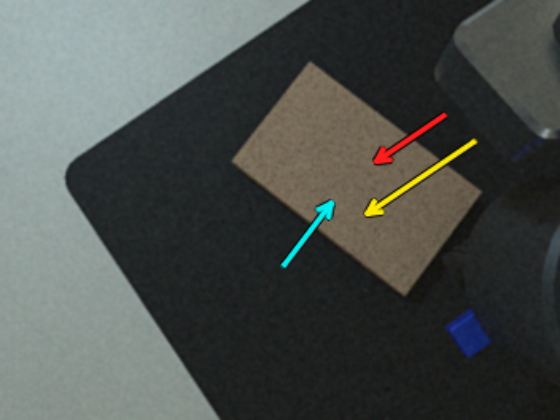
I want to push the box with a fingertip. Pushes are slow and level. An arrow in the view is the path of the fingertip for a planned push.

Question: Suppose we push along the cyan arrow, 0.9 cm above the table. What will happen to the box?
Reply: It slides along with almost no turn.

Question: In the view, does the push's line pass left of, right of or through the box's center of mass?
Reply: Through it

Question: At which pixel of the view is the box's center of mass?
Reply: [352, 177]

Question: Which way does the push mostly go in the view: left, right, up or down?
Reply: up

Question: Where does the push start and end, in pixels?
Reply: From [284, 265] to [331, 203]
